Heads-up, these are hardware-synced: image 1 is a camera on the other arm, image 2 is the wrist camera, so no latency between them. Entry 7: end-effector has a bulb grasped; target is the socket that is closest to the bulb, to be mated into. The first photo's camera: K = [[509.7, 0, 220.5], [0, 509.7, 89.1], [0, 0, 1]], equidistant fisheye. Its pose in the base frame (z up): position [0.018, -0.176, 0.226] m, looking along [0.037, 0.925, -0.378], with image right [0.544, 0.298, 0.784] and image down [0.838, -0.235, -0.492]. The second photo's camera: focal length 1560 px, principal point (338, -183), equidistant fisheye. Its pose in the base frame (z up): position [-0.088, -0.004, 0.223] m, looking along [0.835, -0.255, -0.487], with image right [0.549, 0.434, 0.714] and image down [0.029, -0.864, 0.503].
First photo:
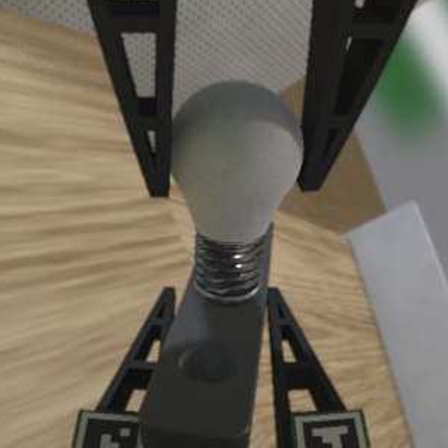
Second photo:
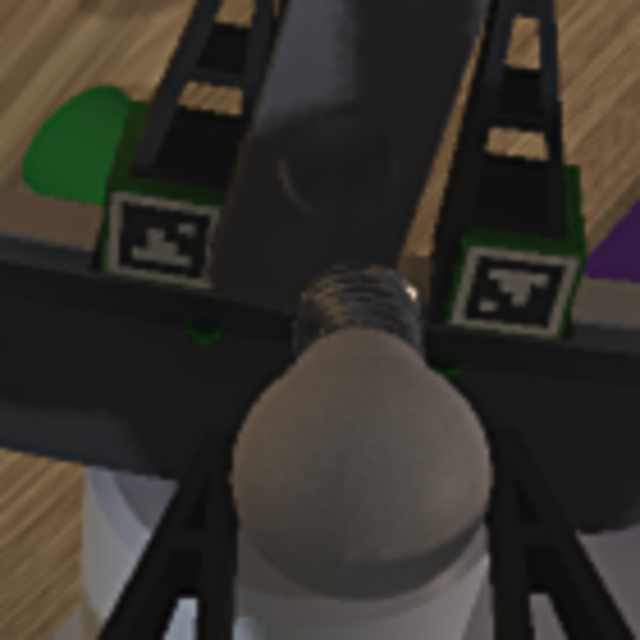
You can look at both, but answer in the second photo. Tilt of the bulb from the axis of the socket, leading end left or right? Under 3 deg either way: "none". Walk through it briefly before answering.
Leading end at (358, 311)
30 mm back along its center line: (361, 479)
If it were straight, that would be at (361, 469)
The difference has a component of 0.0 px left
At about 10.58 px/mm, that's 0.0 / 10.58 = 0.0 mm
Its back end leans asin(0.0 / 30) = 0° that way
Final answer: none
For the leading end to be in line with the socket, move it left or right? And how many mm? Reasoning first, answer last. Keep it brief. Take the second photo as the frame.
Leading end at (358, 311), socket at (339, 170)
Gap along the axis ≈ 26.4 mm
Pushed straight in, it lands at (356, 205)
Its miss has a component of 17.3 px right
Scale that way ≈ 7.93 px/mm
Offset = 17.3 / 7.93 = 2.2 mm
Final answer: Left, 2.2 mm
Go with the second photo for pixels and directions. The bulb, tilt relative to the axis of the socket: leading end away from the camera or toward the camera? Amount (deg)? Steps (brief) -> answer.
If it were straight, the bulb would be seen about 31° from end-on
It's seen about 33° from end-on
Its back end leans 33 - 31 = 2° away from the camera, so its leading end points toward the camera
Final answer: Toward, 2 deg
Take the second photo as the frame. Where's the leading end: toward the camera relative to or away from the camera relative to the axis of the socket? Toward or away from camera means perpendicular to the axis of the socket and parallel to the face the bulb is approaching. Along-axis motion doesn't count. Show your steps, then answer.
The second photo: leading end at (358, 311), socket at (339, 170)
The first photo: leading end at (227, 283), socket at (210, 362)
Let g be the gap along the axis, d the offset away from the second photo's camera, and s the offset to the right in the second photo
s ≈ 2.2 mm
In the second photo it looks 16.0 mm out along the axis: 0.43 g + 0.9 d - 0.01 s = 16.0
In the first photo it looks 16.5 mm out along the axis: 0.74 g - 0.66 d + 0.11 s = 16.5
Solving: g = 26.5 mm, d = 5.1 mm
Final answer: Away
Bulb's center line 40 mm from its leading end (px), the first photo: (237, 91)
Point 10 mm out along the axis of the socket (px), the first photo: (211, 330)
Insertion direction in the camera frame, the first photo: [-0.03, 0.98, 0.20]
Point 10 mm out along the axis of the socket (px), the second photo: (339, 206)
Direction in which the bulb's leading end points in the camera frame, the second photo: [0.00, -0.26, 0.97]
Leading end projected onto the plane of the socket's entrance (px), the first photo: (222, 376)
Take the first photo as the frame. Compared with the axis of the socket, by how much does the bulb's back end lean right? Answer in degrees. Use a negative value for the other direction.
0
